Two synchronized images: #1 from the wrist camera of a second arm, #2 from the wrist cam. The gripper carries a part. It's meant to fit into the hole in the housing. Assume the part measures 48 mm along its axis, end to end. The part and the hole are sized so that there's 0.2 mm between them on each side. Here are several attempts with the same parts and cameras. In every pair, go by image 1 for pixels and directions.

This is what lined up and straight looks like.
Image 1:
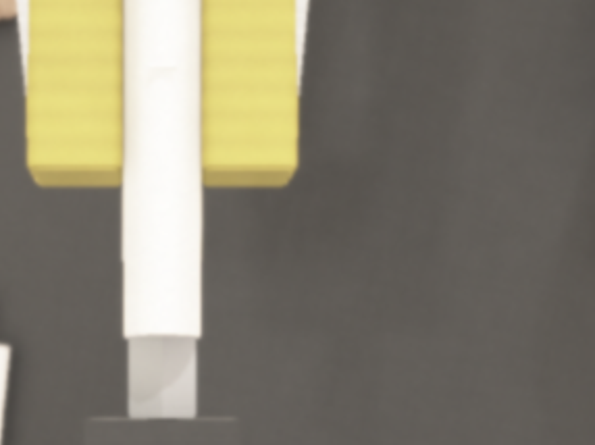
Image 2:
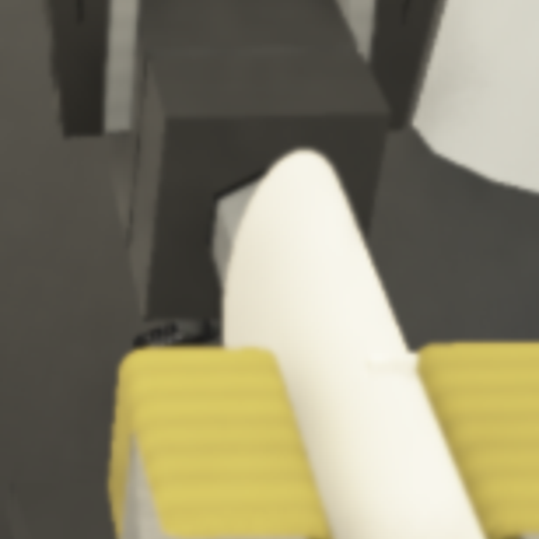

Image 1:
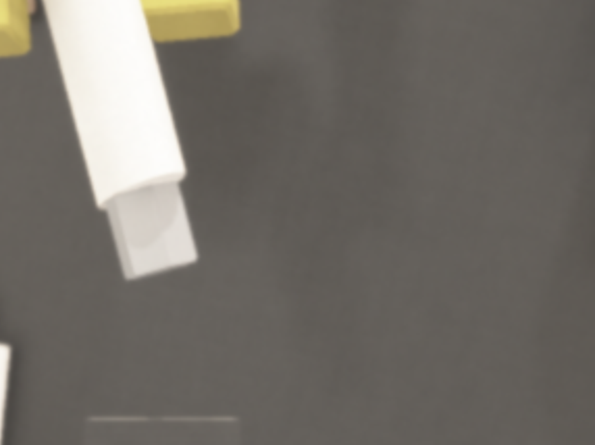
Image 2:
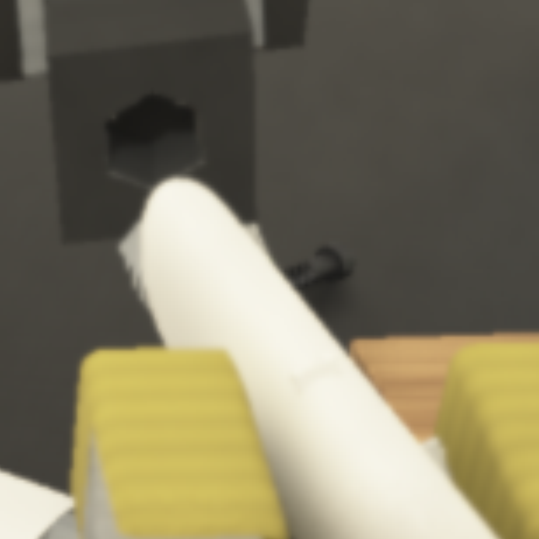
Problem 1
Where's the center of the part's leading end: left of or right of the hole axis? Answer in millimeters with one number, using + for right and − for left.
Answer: -0.1

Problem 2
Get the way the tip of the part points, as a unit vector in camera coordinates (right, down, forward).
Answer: [0.26, 0.96, 0.11]

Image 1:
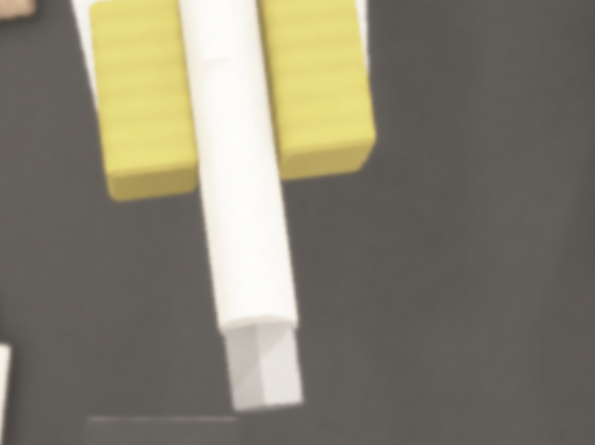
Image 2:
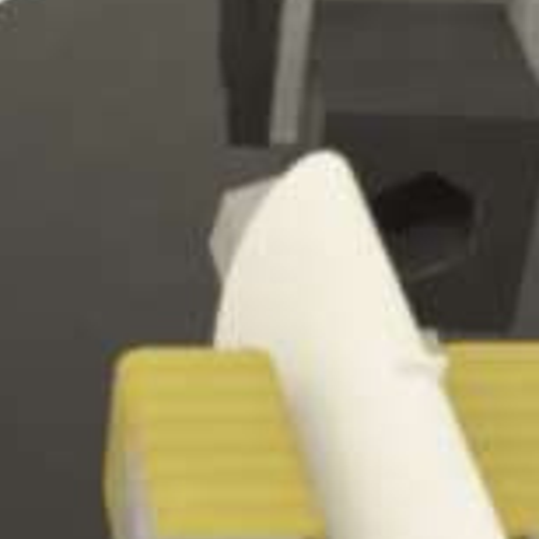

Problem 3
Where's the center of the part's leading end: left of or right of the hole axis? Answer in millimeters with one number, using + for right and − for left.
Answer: +10.5

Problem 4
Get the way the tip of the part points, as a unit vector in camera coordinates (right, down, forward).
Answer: [0.13, 0.99, -0.01]
